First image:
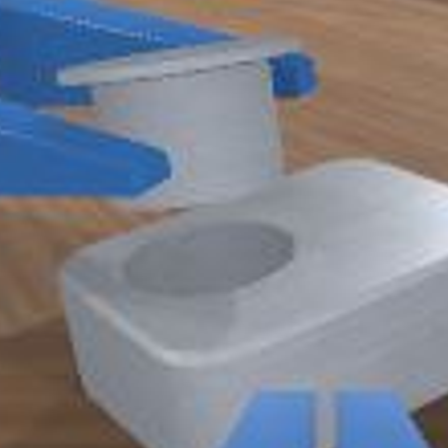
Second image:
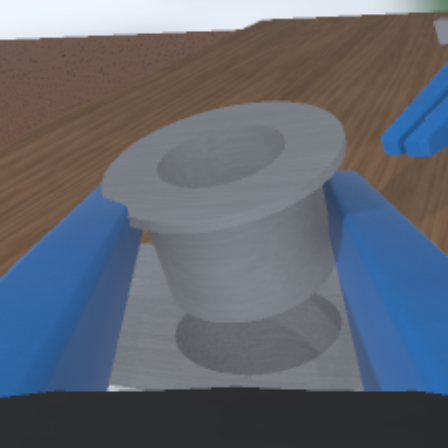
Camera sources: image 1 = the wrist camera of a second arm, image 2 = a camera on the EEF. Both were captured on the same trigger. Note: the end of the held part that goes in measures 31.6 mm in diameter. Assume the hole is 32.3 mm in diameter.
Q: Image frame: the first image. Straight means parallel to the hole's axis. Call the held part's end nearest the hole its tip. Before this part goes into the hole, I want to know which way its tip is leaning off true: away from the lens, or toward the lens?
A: Toward the lens
